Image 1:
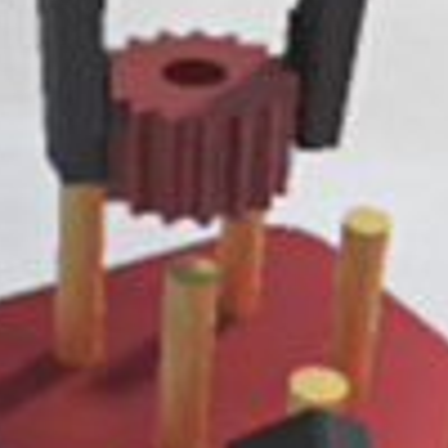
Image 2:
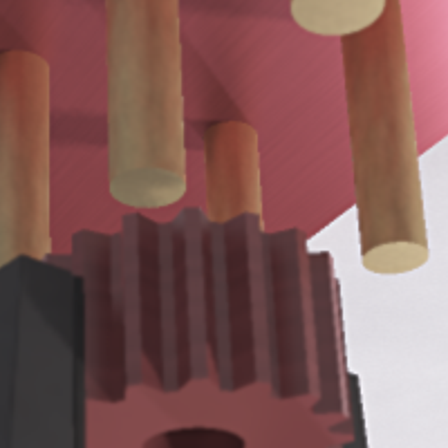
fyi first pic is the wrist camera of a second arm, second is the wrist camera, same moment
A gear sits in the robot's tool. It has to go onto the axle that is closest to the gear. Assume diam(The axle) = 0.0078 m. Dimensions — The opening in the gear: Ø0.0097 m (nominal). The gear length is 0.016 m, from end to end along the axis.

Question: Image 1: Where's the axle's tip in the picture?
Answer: (192, 270)

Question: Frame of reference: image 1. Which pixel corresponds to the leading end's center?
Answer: (190, 176)

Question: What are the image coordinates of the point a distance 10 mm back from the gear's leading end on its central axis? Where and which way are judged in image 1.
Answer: (192, 114)

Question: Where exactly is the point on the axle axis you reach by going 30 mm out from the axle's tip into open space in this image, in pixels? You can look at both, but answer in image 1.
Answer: (205, 88)

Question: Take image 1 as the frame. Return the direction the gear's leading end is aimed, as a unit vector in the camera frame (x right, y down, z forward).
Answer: [-0.03, 0.79, 0.62]

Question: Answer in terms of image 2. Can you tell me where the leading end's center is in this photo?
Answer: (186, 290)

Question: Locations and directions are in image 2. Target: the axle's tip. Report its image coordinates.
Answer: (147, 188)

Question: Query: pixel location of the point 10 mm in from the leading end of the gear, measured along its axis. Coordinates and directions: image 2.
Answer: (190, 384)

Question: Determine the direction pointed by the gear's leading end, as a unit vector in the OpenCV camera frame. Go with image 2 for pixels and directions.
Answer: [-0.06, -0.92, 0.38]

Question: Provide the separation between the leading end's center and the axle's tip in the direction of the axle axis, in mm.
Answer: 13

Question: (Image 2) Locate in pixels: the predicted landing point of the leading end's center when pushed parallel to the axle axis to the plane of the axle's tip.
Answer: (181, 171)

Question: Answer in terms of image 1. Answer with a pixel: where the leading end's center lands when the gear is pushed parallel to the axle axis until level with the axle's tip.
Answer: (184, 254)

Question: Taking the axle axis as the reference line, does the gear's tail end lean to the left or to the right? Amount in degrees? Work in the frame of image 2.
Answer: 0°

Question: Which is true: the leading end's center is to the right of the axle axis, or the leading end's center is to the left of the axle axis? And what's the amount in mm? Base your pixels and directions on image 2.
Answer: 3 mm right

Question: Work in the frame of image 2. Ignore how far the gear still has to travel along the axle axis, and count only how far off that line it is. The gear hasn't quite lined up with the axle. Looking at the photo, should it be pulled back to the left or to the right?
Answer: It should be pulled back to the left.

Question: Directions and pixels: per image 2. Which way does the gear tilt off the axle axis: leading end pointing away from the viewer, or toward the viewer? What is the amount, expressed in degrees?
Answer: 2° away

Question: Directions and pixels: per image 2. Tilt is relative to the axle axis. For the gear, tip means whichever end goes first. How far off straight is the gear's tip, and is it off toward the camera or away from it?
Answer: 2°, away from the camera

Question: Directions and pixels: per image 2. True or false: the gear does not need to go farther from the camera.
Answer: False

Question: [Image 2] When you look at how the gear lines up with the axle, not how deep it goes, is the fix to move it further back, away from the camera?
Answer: Yes

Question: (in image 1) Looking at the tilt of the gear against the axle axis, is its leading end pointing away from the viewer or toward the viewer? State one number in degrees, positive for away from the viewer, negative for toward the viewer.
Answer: -1

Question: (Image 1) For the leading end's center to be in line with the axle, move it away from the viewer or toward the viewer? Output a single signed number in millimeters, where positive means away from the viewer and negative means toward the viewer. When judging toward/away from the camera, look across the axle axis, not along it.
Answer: -4

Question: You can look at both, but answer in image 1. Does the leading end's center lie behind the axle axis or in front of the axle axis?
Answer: Behind

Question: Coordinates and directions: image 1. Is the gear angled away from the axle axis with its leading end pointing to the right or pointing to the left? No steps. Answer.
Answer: Right

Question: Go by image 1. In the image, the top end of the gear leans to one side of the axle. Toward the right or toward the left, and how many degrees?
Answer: Toward the left, 2°
